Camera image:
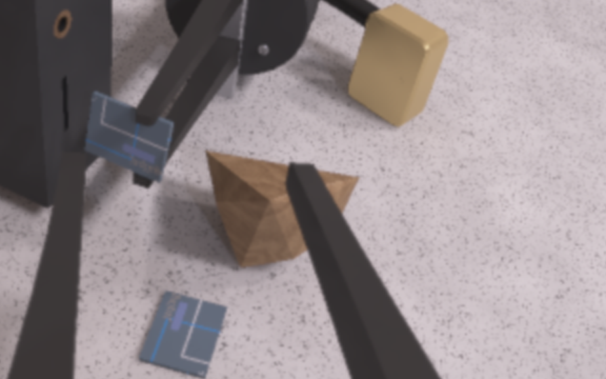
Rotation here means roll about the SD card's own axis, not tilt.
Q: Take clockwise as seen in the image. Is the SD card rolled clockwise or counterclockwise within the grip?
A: Clockwise

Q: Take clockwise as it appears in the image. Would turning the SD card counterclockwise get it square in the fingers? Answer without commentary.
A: Yes

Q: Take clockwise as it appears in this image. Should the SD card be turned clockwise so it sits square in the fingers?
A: No

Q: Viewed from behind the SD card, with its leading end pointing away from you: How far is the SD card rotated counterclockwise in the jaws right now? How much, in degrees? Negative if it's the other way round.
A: -11
